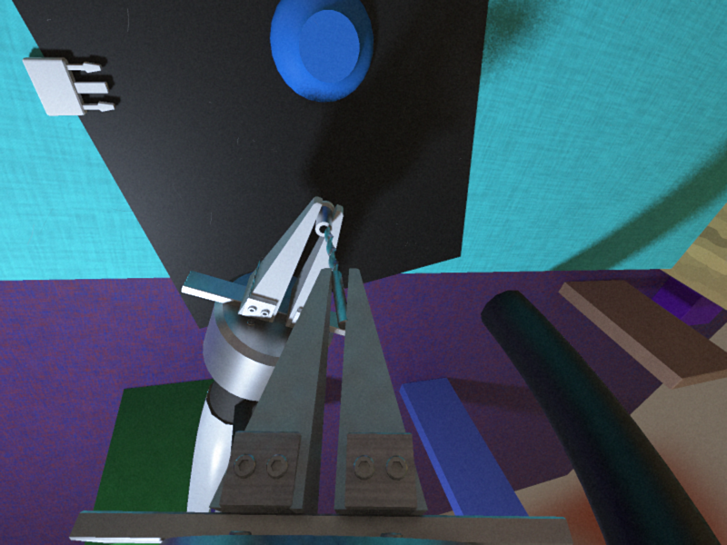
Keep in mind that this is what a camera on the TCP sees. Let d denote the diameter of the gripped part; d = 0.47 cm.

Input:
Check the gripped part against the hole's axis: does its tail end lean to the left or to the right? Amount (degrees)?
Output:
Right, 5°

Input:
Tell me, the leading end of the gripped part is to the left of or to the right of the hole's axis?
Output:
Right

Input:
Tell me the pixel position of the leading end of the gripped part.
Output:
[328, 230]

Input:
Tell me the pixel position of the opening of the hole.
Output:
[323, 229]

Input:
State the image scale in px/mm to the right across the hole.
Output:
1.9

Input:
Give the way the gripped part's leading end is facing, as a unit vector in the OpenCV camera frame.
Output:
[-0.17, -0.59, 0.79]

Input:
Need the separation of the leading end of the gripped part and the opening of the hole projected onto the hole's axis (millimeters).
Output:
1 mm

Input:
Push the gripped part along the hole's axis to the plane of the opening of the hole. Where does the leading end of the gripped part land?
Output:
[328, 229]

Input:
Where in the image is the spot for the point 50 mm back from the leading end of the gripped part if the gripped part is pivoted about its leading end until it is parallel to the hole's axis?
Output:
[327, 292]
